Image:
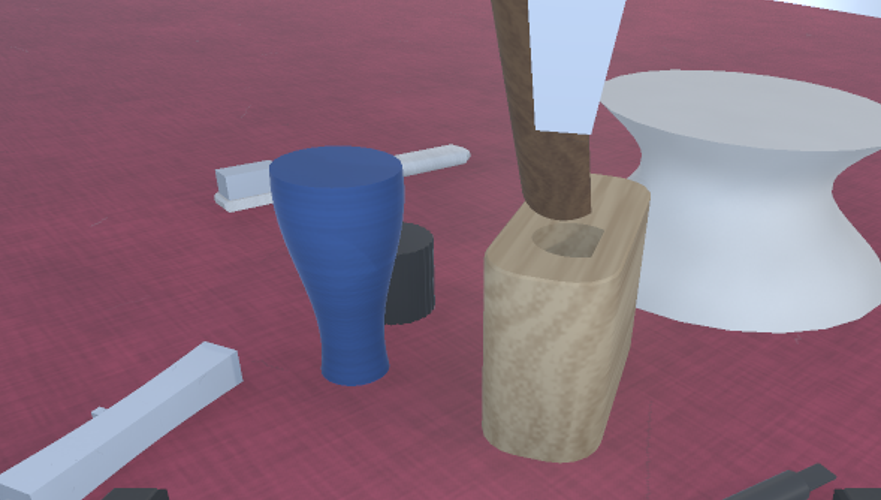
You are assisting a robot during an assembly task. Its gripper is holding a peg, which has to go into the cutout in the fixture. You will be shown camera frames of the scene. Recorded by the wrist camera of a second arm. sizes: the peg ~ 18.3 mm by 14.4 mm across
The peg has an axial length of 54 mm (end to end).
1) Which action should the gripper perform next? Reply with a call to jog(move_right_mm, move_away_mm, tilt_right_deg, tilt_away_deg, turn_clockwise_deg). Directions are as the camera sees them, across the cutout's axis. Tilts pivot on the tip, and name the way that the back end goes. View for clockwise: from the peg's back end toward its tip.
jog(2.7, 0.4, 6, 32, 14)
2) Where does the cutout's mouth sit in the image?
[574, 239]
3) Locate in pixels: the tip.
[565, 186]
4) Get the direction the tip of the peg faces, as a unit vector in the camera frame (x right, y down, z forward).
[0.07, 0.44, 0.89]
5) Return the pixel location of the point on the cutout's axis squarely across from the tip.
[578, 186]
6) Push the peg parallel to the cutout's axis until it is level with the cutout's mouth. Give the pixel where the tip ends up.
[561, 239]
